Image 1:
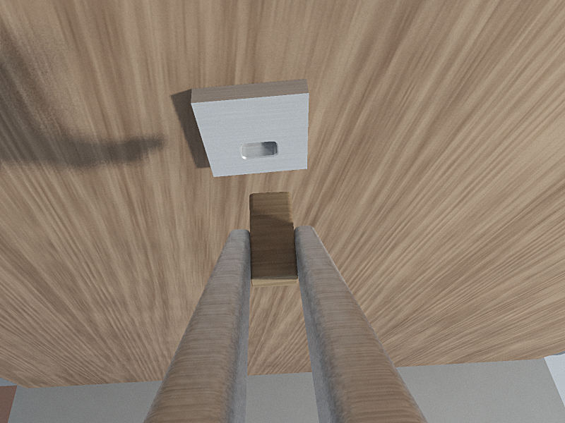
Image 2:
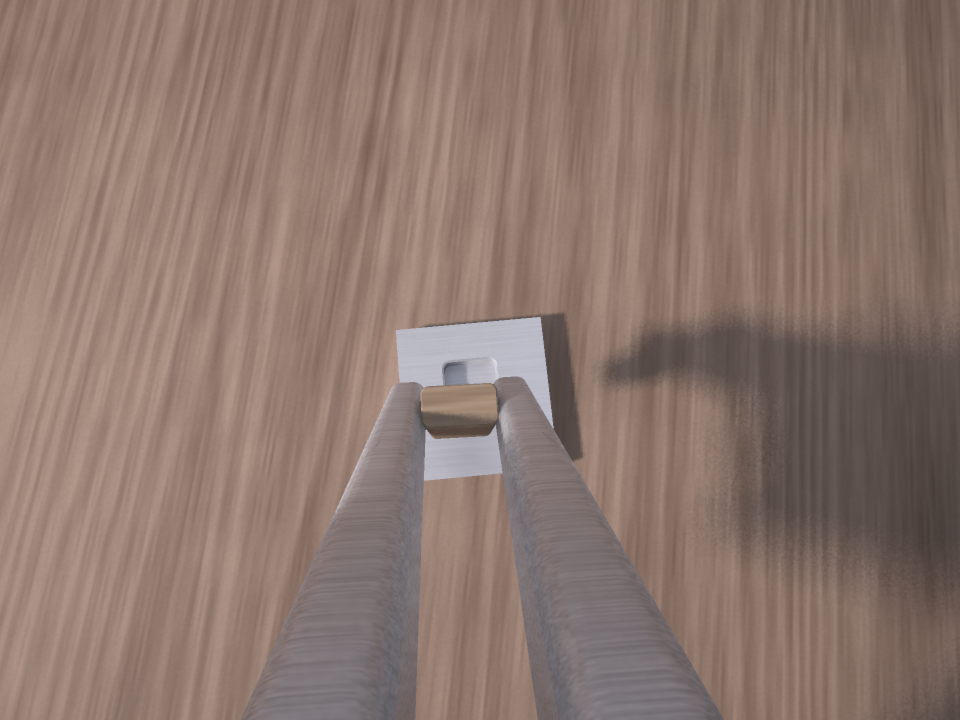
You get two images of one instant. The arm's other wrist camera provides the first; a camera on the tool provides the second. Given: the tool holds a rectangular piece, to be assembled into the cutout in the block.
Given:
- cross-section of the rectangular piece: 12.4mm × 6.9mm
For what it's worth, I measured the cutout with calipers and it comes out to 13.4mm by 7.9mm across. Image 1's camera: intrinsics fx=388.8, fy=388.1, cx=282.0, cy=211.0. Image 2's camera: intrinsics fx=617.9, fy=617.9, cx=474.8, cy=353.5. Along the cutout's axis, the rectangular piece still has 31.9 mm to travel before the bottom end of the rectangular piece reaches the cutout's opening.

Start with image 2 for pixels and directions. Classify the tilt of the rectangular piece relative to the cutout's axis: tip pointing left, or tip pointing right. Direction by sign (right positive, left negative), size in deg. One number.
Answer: -1
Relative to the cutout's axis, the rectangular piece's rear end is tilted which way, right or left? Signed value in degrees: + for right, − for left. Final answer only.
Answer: 1
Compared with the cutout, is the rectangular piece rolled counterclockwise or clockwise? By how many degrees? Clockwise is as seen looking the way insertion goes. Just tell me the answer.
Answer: clockwise, 2°
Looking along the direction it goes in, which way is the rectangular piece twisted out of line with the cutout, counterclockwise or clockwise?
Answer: It's twisted 2° clockwise out of line.
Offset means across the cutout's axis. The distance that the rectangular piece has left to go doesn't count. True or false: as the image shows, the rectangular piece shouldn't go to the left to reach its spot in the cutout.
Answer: True
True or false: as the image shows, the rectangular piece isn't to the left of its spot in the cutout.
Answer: False
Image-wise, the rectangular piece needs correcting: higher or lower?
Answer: Higher
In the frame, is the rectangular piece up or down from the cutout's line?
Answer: It's down from the line in the frame.
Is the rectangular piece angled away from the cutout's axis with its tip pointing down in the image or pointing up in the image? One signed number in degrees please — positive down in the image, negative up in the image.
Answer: 0
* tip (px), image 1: [270, 198]
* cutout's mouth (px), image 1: [259, 150]
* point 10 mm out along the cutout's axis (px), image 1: [260, 171]
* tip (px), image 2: [460, 420]
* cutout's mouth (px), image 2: [470, 375]
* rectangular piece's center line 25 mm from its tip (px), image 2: [459, 406]
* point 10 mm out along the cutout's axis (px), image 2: [469, 368]
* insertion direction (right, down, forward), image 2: [0.00, 0.19, 0.98]
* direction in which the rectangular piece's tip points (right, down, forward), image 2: [-0.02, 0.20, 0.98]
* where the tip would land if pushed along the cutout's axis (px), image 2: [463, 431]
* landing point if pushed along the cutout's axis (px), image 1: [264, 122]
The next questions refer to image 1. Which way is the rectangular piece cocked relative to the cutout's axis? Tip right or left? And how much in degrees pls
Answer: right, 1°
